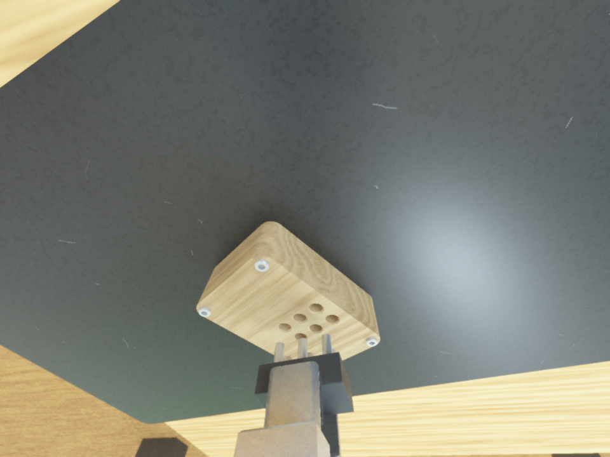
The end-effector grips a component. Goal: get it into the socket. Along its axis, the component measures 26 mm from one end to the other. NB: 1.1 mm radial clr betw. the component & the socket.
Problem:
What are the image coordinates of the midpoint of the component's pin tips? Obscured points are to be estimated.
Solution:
(306, 348)

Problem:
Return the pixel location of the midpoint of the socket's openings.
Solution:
(307, 324)

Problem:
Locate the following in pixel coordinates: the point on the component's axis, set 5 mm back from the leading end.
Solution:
(306, 357)

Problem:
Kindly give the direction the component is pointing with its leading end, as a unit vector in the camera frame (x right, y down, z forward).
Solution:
[0.01, -0.52, 0.85]

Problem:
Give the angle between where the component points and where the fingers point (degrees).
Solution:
0 degrees

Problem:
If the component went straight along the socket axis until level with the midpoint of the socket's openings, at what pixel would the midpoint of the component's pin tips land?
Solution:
(307, 328)

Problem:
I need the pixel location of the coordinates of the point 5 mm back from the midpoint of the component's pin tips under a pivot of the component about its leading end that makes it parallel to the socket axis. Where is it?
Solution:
(305, 357)

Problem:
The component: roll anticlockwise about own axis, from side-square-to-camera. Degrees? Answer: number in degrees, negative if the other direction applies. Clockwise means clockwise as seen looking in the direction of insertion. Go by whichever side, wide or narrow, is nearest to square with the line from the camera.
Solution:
16

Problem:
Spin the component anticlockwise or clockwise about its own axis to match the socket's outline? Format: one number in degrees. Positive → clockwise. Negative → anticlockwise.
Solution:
-30

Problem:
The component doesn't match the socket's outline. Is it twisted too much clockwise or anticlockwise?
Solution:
clockwise

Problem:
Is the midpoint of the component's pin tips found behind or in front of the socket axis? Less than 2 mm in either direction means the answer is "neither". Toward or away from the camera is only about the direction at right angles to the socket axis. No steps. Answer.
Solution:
Behind

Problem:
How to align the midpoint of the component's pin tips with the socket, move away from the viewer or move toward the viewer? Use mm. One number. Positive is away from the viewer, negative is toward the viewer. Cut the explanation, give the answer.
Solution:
-4

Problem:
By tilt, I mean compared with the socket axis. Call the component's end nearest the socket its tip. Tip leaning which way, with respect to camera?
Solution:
Away from the camera.

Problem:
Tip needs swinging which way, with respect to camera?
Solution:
Toward the camera.
